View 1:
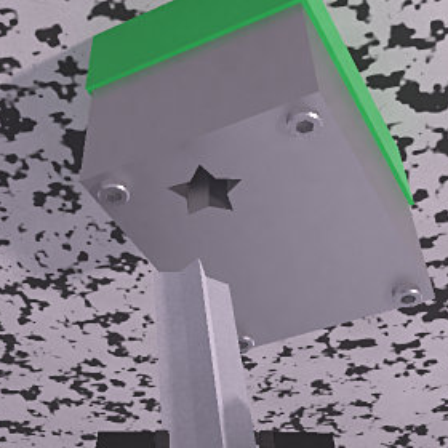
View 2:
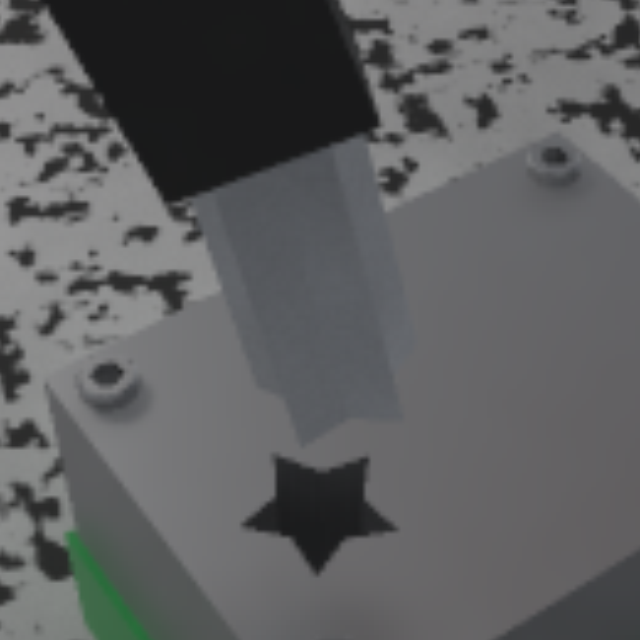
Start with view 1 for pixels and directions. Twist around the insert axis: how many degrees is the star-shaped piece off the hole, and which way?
25°, clockwise
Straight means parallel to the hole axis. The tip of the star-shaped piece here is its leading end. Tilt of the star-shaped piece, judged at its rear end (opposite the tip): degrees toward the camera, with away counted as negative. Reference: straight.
11°
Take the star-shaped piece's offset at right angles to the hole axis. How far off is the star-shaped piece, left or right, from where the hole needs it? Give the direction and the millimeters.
3.9 mm left
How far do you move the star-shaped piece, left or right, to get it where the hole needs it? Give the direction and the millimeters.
3.9 mm right
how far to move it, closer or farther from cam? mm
closer, 1.8 mm
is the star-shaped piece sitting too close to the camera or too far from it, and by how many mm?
too far from the camera, 1.8 mm
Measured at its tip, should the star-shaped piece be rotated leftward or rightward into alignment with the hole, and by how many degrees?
Rightward, 4°
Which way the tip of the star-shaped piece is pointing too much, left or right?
It points too much to the left.
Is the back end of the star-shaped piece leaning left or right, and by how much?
Right, 4°
